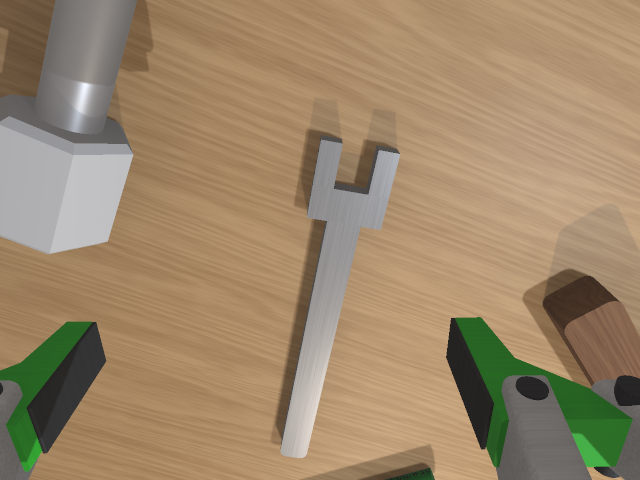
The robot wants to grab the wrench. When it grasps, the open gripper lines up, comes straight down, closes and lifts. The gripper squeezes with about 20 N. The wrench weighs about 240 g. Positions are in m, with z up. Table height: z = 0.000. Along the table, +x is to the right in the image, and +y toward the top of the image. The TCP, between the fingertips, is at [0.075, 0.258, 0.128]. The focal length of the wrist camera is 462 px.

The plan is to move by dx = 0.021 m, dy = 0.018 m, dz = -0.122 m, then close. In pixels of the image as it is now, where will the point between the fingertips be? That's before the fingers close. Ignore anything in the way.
[347, 129]

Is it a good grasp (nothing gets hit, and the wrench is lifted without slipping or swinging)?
No

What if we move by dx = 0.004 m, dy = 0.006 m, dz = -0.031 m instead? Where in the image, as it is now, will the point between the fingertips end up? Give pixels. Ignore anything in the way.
[298, 245]

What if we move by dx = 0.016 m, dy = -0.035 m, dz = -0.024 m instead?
[343, 389]

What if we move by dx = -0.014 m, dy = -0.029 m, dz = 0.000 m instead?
[219, 443]

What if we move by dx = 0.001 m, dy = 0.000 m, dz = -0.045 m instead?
[292, 243]

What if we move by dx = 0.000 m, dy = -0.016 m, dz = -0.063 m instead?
[293, 265]

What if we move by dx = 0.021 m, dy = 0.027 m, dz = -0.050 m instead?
[364, 149]

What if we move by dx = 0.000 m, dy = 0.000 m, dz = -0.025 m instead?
[283, 279]
